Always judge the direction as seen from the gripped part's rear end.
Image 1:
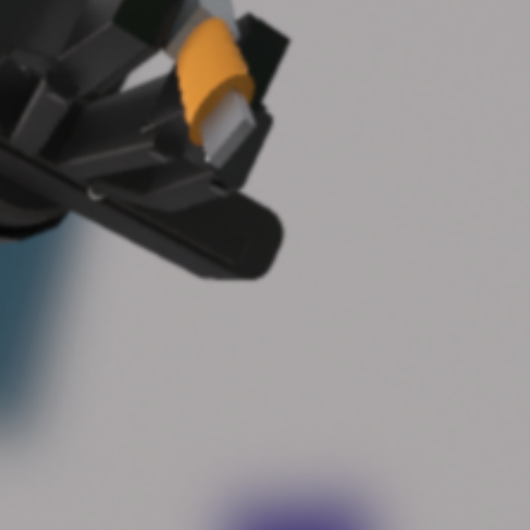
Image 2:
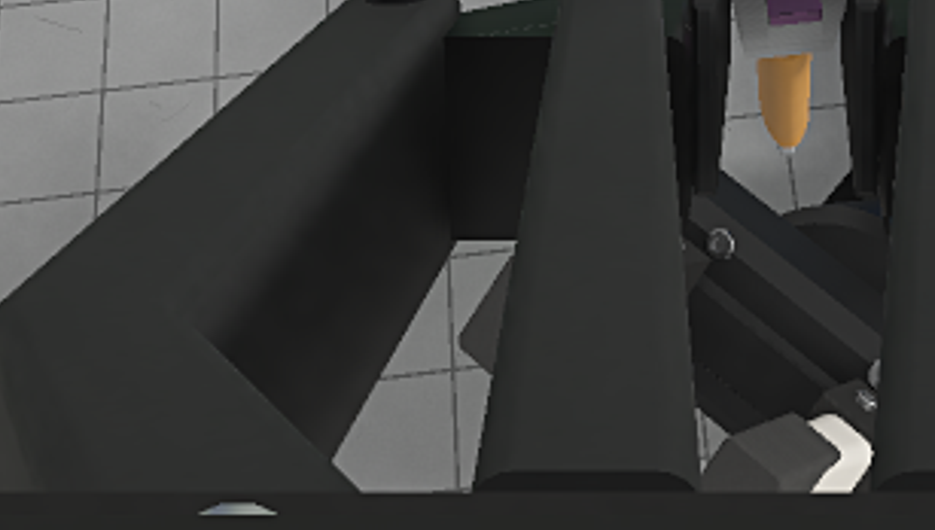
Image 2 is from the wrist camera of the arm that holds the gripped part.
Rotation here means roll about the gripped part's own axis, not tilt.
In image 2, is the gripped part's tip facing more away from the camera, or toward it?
Away
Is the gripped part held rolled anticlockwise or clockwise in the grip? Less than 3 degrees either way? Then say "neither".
Anticlockwise
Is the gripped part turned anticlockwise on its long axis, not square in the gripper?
Yes
